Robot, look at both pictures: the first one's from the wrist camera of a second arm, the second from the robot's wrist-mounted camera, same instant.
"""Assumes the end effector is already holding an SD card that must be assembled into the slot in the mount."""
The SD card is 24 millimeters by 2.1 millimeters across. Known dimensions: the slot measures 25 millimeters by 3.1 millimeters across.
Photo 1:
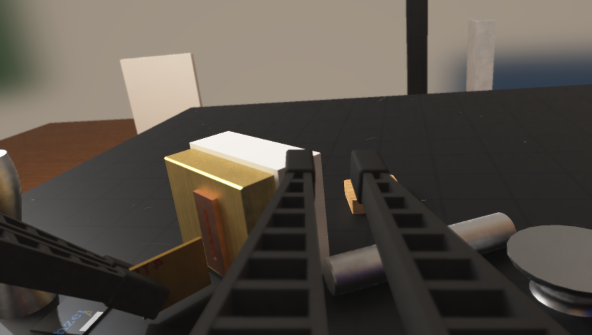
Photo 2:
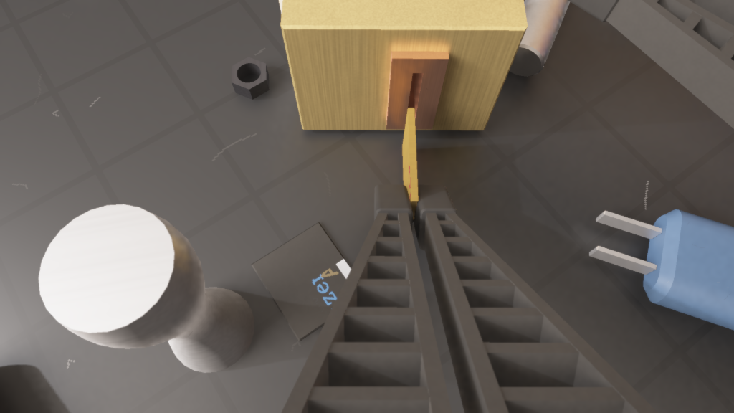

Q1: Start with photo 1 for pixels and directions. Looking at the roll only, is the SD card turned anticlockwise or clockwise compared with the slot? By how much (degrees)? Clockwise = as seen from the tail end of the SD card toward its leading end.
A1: 0 degrees

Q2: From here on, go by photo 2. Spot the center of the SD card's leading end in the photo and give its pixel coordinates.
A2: [408, 127]

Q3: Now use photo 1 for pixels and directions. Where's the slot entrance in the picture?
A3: [209, 234]

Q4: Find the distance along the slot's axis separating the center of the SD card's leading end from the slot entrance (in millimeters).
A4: 3.8

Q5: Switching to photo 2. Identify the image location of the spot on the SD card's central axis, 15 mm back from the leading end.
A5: [409, 167]

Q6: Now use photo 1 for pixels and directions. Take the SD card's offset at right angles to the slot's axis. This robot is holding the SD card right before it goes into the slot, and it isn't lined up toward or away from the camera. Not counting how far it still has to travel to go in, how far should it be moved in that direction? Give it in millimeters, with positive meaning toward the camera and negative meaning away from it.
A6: +7.0 mm

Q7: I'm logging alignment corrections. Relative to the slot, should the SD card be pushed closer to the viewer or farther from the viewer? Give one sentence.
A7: It should be pushed closer to the viewer.

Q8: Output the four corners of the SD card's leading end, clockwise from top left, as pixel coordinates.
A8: [199, 236], [202, 237], [211, 284], [209, 282]

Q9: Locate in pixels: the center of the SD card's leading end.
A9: [205, 260]

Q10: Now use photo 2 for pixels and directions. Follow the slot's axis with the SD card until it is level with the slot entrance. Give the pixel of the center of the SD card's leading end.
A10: [407, 118]

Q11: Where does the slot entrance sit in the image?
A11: [414, 97]

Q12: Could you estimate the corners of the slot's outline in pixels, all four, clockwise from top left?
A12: [412, 73], [423, 73], [415, 119], [406, 119]

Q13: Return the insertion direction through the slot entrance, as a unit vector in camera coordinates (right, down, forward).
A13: [0.00, -0.92, 0.39]

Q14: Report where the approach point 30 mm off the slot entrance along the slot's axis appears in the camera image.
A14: [417, 183]

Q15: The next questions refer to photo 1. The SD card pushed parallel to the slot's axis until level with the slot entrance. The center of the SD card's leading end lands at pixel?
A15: [213, 256]

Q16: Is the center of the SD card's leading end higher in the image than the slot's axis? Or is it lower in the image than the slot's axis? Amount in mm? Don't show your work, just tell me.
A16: 9.5 mm lower

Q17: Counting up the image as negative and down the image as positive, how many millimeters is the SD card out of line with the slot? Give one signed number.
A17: +9.5 mm

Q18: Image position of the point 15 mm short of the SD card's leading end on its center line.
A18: [175, 275]

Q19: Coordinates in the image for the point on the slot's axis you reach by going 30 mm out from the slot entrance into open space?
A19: [144, 264]
